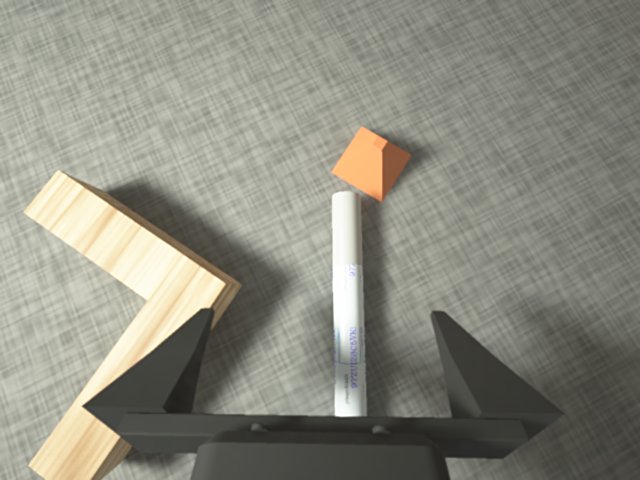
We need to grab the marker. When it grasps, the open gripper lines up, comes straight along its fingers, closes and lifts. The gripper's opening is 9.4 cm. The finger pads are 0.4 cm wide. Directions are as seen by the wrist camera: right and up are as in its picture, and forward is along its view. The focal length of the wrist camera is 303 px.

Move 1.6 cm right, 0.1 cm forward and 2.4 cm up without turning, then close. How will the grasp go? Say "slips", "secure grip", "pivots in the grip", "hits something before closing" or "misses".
misses

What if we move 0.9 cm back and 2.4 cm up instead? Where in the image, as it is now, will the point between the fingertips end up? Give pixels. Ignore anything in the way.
(322, 256)

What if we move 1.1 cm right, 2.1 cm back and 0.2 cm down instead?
(353, 329)
